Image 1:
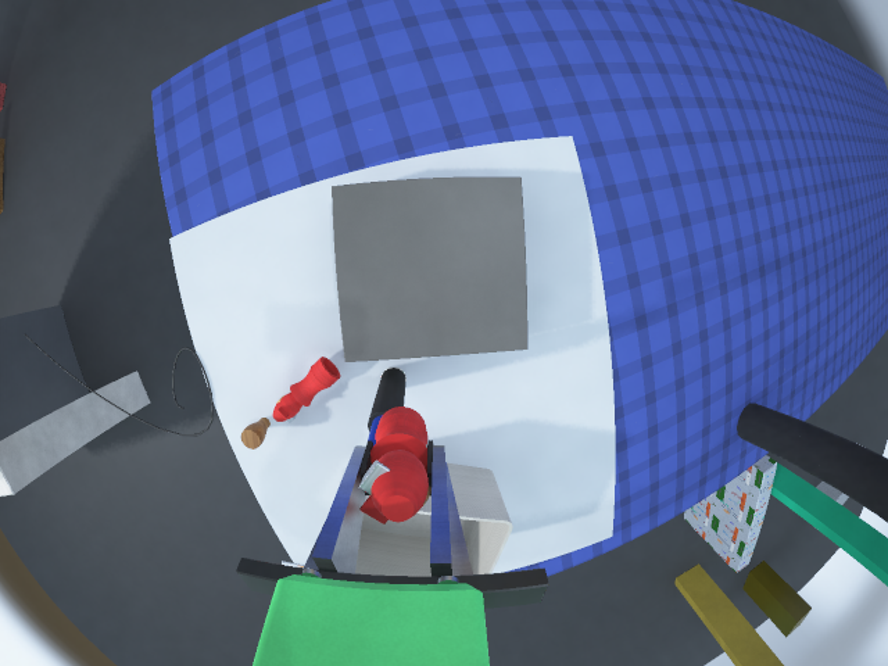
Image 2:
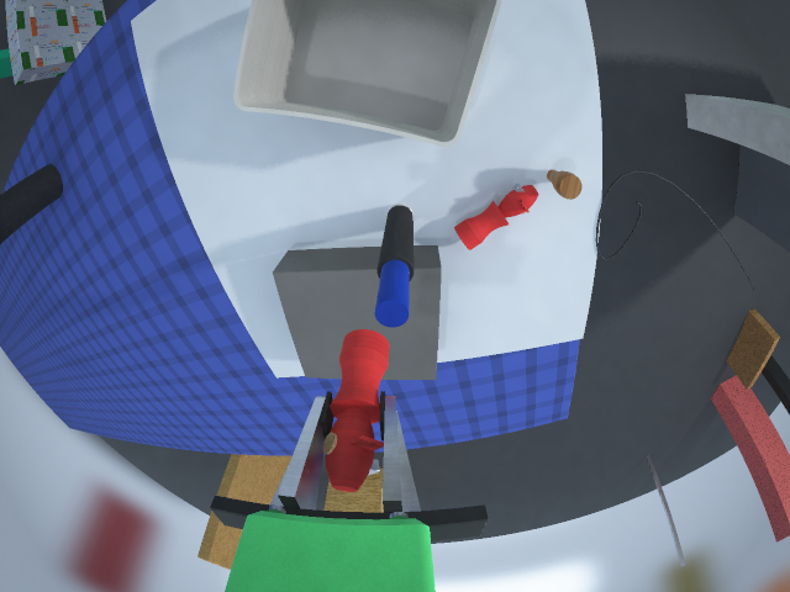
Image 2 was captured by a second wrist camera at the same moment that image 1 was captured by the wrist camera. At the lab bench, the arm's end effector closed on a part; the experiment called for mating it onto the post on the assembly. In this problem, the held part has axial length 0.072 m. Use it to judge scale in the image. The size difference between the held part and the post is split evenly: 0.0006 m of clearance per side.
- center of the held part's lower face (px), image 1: [402, 429]
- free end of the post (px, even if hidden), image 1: [378, 460]
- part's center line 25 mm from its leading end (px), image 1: [400, 449]
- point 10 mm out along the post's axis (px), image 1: [377, 470]
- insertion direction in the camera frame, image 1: [-0.07, -0.19, 0.98]
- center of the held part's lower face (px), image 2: [366, 344]
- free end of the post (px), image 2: [391, 314]
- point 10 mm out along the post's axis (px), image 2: [390, 328]
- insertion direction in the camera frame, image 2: [0.04, -0.57, 0.82]
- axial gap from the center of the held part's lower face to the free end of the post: 1.5 mm
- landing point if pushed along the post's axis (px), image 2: [366, 342]
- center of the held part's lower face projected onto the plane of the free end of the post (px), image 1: [402, 428]

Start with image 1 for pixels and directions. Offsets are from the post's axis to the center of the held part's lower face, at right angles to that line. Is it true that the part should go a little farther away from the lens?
Yes

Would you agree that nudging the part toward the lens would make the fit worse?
Yes

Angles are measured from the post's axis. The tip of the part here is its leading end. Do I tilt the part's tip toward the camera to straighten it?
Yes.
